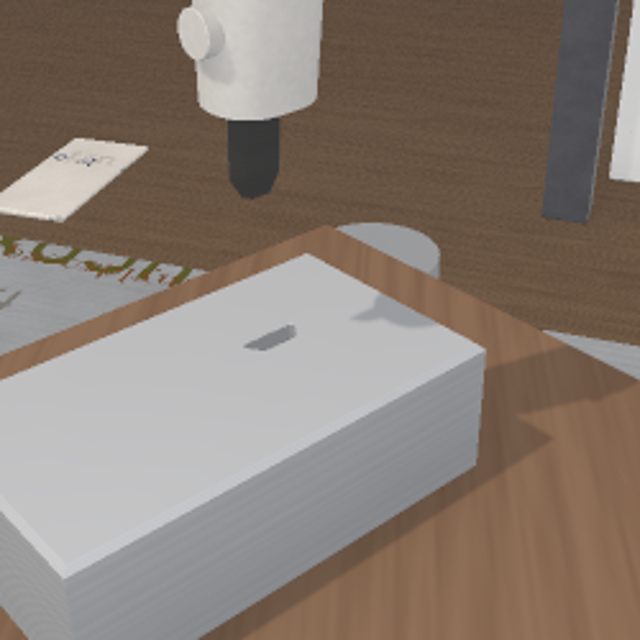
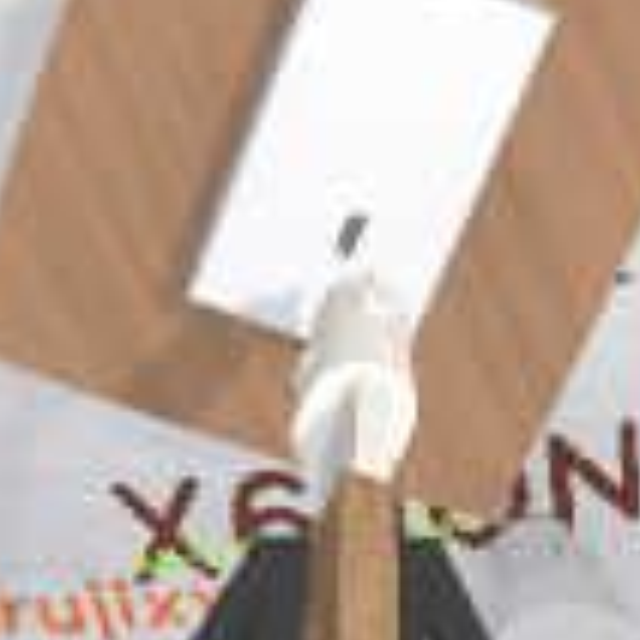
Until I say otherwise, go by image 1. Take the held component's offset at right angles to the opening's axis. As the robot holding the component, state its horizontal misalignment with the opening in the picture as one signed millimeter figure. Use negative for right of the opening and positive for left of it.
+1.1 mm
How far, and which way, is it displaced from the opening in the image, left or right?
1.1 mm left
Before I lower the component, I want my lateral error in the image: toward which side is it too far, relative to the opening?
The left.
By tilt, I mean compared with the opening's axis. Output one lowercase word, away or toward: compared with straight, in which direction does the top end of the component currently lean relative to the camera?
toward
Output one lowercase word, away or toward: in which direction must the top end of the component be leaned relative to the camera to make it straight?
away
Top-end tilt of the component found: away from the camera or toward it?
The top end is tilted 2° toward the camera.
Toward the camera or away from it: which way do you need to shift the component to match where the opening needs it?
Away
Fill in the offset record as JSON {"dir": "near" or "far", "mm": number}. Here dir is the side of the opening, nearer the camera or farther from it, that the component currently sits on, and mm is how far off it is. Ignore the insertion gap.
{"dir": "near", "mm": 0.8}
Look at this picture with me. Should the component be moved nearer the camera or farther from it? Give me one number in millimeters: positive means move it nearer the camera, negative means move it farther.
-0.8 mm
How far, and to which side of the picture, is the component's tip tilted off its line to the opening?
2° to the left
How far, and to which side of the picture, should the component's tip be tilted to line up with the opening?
2° to the right
